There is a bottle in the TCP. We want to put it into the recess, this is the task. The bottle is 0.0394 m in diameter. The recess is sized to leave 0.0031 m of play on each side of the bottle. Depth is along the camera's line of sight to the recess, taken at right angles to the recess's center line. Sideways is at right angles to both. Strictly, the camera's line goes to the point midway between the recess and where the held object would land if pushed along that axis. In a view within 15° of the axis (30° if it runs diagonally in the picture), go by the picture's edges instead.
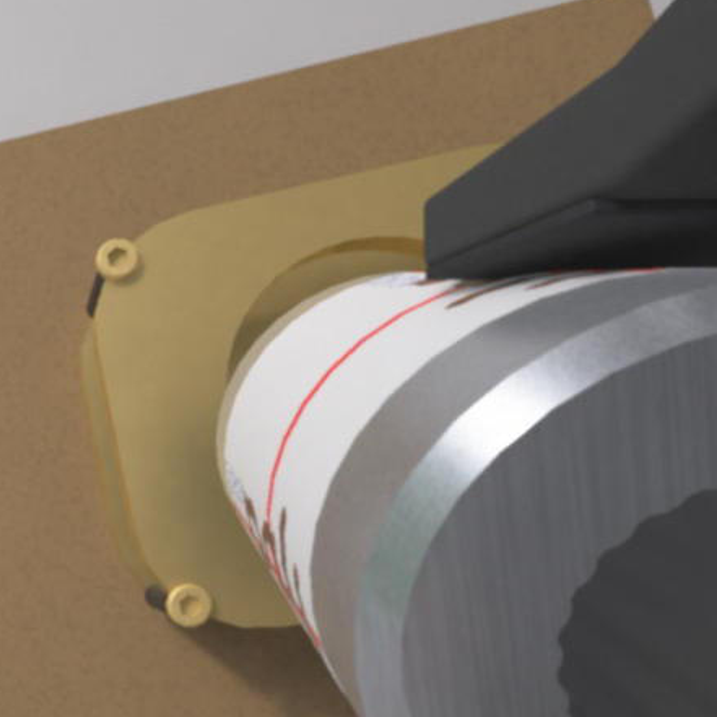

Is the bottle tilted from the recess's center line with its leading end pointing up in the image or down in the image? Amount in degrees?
up, 15°

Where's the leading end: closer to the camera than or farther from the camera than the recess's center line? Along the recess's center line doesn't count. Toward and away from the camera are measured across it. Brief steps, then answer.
Leading end at x=379, y=431, recess at x=384, y=383
Gap along the axis ≈ 21.2 mm
Pushed straight in, it lands at x=317, y=451
Its miss has a component of 89.0 px closer to the camera
Scale that way ≈ 6.96 px/mm
Offset = 89.0 / 6.96 = 12.8 mm
Final answer: closer

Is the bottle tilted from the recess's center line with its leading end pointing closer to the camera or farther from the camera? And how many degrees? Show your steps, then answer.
Leading end at x=379, y=431
50 mm back along its center line: x=611, y=559
If it were straight, that would be at x=708, y=327
The difference has a component of 162.6 px closer to the camera
At about 15.99 px/mm, that's 162.6 / 15.99 = 10.2 mm
Its back end leans asin(10.2 / 50) = 12° that way, so its leading end points farther from the camera
Final answer: farther, 12°

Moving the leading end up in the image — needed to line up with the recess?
yes

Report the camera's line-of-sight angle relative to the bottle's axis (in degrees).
20°

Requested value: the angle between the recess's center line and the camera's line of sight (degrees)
25°
